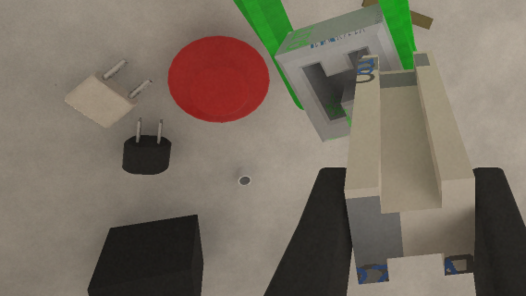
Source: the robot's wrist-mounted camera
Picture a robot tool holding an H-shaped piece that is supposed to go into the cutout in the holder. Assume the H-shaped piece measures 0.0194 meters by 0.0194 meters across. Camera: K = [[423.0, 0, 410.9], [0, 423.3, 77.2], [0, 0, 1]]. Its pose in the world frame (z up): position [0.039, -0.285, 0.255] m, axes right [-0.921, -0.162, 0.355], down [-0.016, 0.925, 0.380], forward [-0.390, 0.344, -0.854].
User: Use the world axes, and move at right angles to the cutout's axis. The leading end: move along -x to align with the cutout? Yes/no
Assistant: No
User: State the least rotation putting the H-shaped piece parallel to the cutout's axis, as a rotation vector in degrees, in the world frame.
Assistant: [-7, 3, 2]
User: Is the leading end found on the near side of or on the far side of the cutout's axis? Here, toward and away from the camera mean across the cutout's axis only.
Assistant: Near side
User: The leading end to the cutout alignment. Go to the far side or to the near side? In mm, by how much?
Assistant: 8 mm to the far side
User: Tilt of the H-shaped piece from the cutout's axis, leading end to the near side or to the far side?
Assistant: Far side
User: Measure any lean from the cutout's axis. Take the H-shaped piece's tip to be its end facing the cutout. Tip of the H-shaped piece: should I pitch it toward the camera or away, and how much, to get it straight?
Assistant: Toward, 7°
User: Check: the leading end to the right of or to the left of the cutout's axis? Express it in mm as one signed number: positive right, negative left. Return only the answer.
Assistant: 14
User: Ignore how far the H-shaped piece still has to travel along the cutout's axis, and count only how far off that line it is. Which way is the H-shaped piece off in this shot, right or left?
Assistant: It's off to the right.
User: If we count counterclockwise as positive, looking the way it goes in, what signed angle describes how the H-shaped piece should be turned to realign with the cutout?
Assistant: 16°
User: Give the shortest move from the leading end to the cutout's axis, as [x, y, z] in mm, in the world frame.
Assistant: [13.2, 7.3, -6.0]
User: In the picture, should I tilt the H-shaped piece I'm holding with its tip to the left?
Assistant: No
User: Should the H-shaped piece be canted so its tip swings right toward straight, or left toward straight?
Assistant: Right
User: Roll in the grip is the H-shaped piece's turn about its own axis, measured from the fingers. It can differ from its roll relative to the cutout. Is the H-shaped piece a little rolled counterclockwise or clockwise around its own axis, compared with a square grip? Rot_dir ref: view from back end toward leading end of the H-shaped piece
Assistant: Counterclockwise
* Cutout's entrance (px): (346, 88)
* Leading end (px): (398, 85)
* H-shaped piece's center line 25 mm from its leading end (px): (403, 133)
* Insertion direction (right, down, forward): [0.00, -0.51, 0.86]
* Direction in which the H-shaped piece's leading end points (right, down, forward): [-0.07, -0.40, 0.91]
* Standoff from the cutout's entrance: 7 mm
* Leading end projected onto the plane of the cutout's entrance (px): (398, 73)
